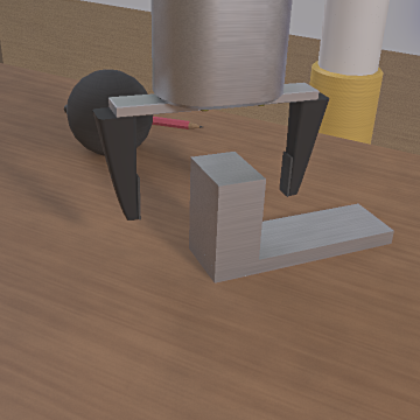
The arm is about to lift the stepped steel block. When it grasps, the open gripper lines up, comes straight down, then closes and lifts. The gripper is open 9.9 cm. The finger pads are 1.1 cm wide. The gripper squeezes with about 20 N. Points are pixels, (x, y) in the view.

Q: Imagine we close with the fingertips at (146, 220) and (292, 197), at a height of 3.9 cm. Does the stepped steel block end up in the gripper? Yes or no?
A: Yes
